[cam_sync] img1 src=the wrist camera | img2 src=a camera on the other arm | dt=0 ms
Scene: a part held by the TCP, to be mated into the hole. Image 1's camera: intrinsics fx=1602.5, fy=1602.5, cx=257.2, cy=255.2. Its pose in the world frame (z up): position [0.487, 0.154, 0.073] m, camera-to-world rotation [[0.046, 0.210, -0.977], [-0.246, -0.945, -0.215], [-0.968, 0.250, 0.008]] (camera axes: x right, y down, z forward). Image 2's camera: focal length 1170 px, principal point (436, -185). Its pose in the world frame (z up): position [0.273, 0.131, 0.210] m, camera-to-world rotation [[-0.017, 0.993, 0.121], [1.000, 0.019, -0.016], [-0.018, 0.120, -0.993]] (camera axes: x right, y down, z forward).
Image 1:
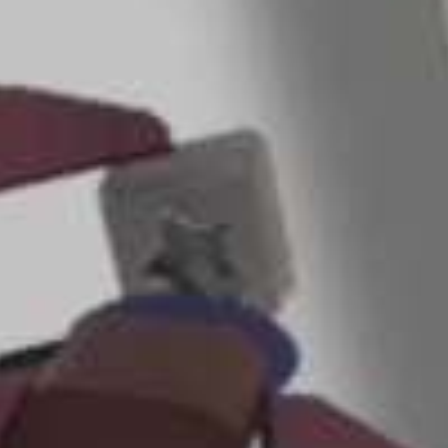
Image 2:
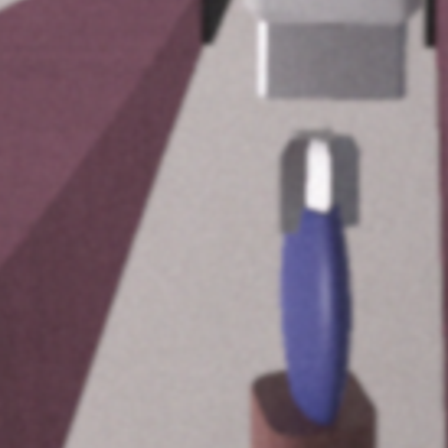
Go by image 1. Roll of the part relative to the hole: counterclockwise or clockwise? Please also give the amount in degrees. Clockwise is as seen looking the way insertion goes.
19° clockwise
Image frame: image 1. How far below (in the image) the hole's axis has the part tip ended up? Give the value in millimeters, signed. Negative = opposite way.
1.8
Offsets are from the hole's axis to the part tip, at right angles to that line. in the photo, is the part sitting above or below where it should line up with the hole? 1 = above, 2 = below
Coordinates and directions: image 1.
2
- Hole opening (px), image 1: (193, 260)
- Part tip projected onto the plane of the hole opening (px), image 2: (318, 73)
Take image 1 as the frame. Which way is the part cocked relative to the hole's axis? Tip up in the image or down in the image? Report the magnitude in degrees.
1° up
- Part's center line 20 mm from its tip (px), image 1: (181, 351)
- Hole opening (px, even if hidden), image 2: (336, 77)
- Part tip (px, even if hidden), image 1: (209, 293)
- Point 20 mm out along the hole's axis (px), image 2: (334, 246)
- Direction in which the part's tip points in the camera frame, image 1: [0.10, -0.24, 0.97]
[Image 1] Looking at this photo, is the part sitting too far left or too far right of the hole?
It's sitting too far right.
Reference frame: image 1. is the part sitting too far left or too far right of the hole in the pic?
too far right
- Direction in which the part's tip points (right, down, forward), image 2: [0.02, -1.00, 0.03]
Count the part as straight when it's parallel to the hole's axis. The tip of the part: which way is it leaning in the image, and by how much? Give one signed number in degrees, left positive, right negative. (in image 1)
-5°
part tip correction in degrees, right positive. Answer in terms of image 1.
-5
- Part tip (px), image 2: (317, 135)
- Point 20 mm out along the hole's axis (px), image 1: (184, 307)
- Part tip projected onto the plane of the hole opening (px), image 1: (211, 276)
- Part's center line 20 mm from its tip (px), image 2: (314, 307)
